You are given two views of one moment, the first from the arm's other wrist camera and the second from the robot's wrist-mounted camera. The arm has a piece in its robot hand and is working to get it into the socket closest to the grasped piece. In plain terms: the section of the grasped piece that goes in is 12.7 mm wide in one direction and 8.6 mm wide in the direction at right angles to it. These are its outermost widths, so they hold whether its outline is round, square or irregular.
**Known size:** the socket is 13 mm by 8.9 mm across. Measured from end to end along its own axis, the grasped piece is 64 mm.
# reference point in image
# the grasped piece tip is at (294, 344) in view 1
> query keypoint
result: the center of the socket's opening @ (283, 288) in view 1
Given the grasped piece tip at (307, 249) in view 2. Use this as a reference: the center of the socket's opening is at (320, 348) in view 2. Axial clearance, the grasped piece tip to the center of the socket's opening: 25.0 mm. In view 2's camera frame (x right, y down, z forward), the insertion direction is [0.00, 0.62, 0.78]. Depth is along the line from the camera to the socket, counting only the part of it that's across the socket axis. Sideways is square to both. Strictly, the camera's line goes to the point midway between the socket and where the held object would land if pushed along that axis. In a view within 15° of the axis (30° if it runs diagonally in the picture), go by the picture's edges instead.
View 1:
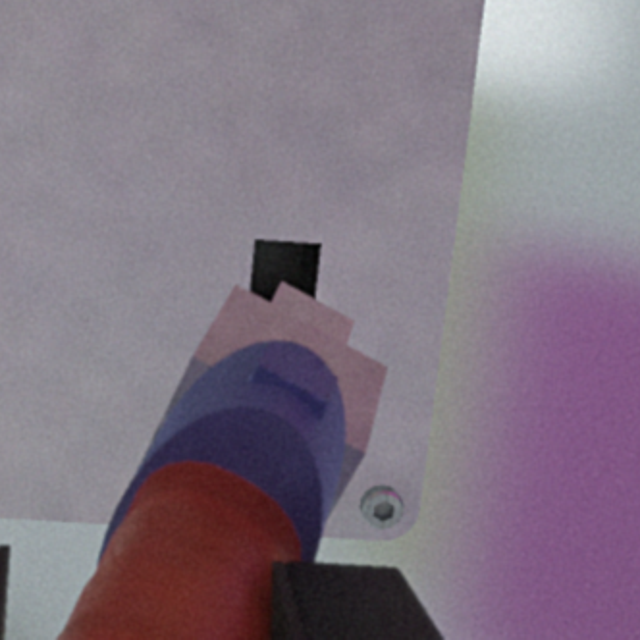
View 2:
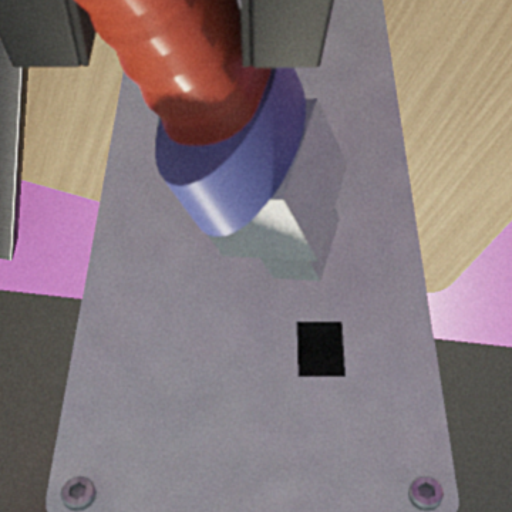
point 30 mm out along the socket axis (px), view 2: (329, 241)
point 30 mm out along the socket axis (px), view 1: (331, 391)
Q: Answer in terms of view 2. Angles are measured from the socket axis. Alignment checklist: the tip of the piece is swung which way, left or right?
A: right
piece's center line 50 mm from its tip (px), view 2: (176, 23)
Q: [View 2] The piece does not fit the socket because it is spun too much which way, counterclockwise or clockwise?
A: clockwise
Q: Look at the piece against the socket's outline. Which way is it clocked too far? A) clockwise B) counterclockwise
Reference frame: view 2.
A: A
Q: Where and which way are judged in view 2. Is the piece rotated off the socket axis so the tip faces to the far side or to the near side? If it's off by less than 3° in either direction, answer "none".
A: far side
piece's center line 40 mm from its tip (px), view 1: (193, 580)
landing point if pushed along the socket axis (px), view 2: (303, 336)
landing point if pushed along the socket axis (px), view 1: (261, 265)
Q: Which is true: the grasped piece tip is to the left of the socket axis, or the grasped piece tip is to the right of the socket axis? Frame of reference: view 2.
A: left
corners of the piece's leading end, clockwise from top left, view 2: (295, 219), (339, 220), (320, 281), (276, 278)
